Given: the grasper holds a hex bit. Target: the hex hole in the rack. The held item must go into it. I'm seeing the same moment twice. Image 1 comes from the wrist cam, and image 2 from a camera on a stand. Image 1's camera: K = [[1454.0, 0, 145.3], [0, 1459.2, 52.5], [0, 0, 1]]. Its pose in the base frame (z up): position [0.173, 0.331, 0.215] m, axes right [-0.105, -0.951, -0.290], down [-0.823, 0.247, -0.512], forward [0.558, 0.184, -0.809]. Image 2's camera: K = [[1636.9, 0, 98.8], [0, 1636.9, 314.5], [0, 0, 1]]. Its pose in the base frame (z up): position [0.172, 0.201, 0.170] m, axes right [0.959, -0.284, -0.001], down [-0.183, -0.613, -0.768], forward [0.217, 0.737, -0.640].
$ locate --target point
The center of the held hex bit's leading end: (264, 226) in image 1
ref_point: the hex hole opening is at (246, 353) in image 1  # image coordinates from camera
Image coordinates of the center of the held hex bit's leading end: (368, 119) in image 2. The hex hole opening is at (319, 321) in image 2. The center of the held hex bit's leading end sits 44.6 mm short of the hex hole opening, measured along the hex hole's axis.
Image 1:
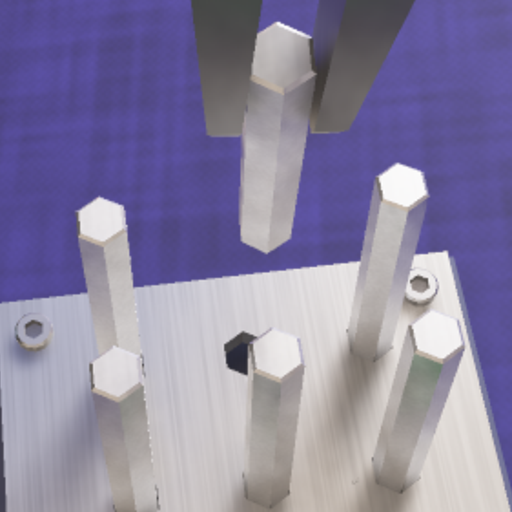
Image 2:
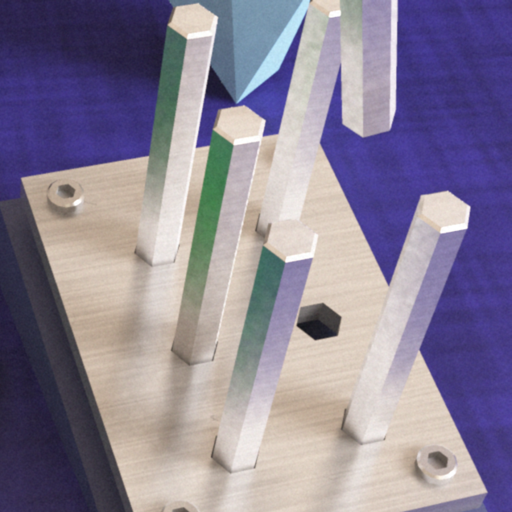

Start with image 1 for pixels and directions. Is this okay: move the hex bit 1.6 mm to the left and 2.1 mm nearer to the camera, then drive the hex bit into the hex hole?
Not yet. That move goes the wrong way. Swing the hex bit's back end 12° further from the camera, pivoting on its tip. Turn it 4° anticlockwise, as seen from its back end. Shift the hex bit 1.6 mm to the left and 2.1 mm further from the camera. Then push it straight in.
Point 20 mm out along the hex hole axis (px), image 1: (248, 296)
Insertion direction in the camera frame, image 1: [0.04, 0.56, 0.83]
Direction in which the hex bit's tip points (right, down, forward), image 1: [0.05, 0.37, 0.93]
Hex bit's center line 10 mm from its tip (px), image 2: (368, 62)
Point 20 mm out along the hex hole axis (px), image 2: (345, 234)
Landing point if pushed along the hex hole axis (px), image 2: (306, 331)
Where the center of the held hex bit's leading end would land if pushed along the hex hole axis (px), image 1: (256, 368)
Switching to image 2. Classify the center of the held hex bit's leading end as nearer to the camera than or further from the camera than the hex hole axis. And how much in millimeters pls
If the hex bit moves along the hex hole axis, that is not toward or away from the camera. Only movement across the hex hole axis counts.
Nearer, 2.3 mm
